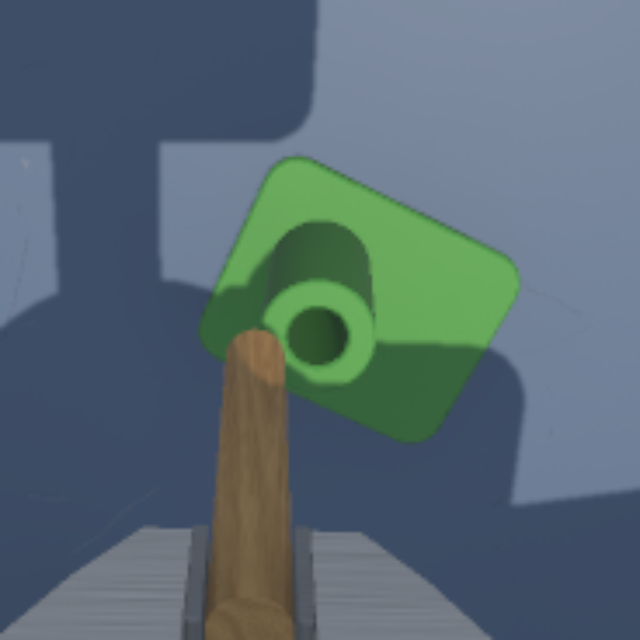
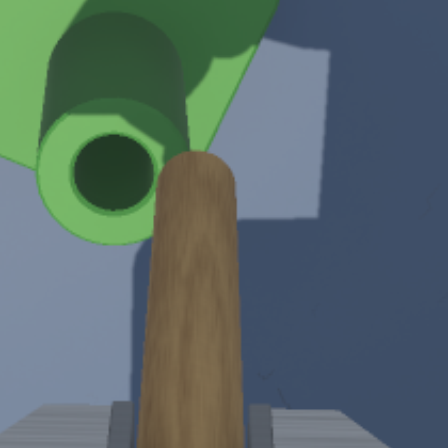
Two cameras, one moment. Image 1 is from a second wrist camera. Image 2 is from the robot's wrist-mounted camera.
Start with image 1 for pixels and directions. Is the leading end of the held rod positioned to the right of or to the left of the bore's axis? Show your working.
Tip at (255, 357), bore at (317, 338)
Gap along the axis ≈ 6.5 mm
Pushed straight in, it lands at (257, 342)
Its miss has a component of 59.3 px left
Scale that way ≈ 6.68 px/mm
Offset = 59.3 / 6.68 = 8.9 mm
Answer: left
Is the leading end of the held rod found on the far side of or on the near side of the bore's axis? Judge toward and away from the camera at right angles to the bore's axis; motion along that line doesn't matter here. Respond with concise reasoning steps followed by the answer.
Image 1: tip at (255, 357), bore at (317, 338)
Image 2: tip at (196, 188), bore at (113, 174)
Let g be the gap along the axis, d the offset away from image 1's camera, and s the offset to the right in image 1
s ≈ -8.9 mm
In image 1 it looks 3.0 mm out along the axis: 0.34 g + 0.94 d + 0.06 s = 3.0
In image 2 it looks 1.3 mm out along the axis: 0.36 g - 0.93 d - 0.03 s = 1.3
Solving: g = 6.5 mm, d = 1.4 mm
Answer: far side
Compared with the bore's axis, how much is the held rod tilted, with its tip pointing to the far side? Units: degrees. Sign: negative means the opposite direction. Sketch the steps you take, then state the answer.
Tip at (255, 357)
50 mm back along its center line: (251, 520)
If it were straight, that would be at (231, 518)
The difference has a component of 0.5 px to the far side
At about 7.92 px/mm, that's 0.5 / 7.92 = 0.1 mm
Its rear end leans asin(0.1 / 50) = 0° that way
Answer: 0
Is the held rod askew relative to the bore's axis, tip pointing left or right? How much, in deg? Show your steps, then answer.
Tip at (255, 357)
50 mm back along its center line: (251, 520)
If it were straight, that would be at (231, 518)
The difference has a component of 20.1 px right
At about 8.96 px/mm, that's 20.1 / 8.96 = 2.2 mm
Its rear end leans asin(2.2 / 50) = 3° that way, so its tip points left
Answer: 3° left
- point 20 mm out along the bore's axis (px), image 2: (112, 246)
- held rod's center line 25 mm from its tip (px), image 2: (194, 284)
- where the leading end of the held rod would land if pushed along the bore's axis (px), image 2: (194, 166)
